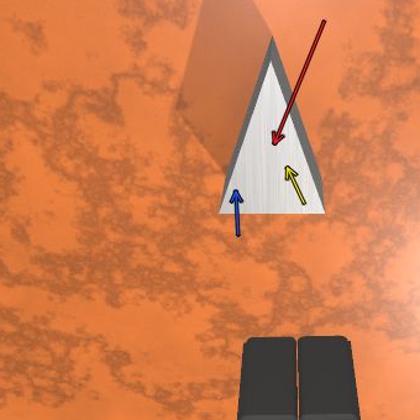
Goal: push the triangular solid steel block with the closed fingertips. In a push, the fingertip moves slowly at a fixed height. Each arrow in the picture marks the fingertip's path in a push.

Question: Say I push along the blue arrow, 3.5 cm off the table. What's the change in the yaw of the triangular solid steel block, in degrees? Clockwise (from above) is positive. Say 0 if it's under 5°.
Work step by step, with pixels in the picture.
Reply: The push goes from [238, 235] to [235, 191].
In the picture, it goes mostly up.
The center of mass is at [272, 149]. Projected to the push's height, it's at [271, 163].
The push's line passes left of the center of mass.
Pushing up, left of the center of mass, turns it clockwise.
Answer: 12
